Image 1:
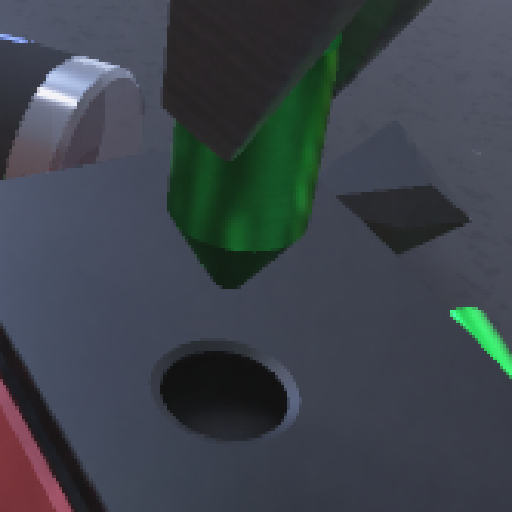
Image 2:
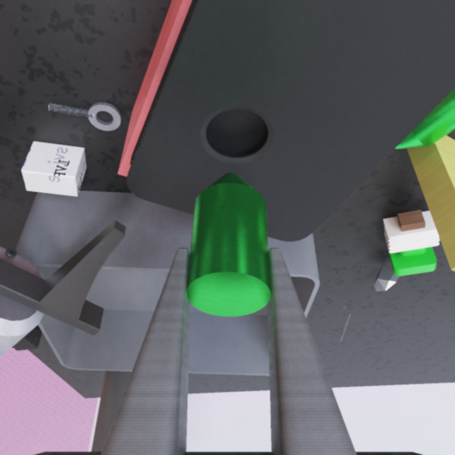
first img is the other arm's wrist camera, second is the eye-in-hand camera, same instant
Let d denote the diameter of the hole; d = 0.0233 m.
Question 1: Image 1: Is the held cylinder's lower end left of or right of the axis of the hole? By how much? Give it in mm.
3.3 mm left

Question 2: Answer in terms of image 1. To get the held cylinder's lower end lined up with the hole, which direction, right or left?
Right
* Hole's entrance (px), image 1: (225, 389)
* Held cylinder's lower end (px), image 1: (227, 278)
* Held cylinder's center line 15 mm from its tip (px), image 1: (239, 201)
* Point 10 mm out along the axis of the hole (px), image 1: (234, 347)
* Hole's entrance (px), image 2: (237, 136)
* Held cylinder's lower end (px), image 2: (230, 178)
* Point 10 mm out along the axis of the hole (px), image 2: (237, 154)
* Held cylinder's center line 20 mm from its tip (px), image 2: (229, 224)
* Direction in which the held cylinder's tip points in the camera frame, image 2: [0.02, -0.76, 0.65]
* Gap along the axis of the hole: 24.6 mm
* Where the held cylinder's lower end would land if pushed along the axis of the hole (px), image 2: (231, 131)
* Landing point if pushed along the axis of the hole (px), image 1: (207, 388)

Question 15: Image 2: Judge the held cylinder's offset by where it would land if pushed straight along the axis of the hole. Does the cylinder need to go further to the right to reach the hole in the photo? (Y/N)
Y

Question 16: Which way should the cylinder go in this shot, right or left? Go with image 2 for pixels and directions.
It should go right.
